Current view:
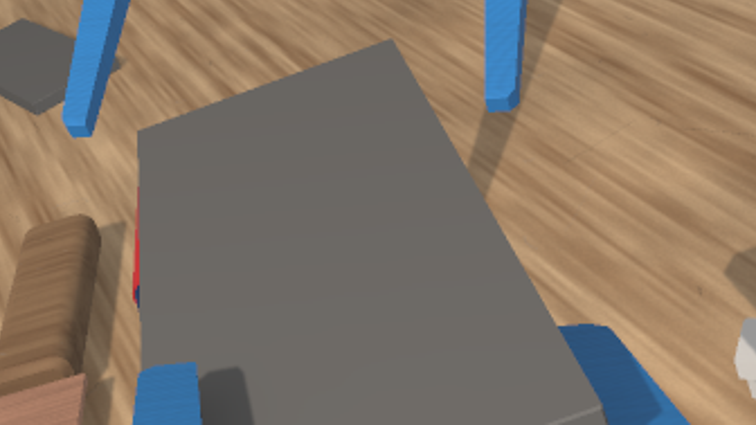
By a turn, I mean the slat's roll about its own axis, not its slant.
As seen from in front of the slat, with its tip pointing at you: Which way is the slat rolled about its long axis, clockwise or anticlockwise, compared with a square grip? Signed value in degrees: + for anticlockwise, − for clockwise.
-15
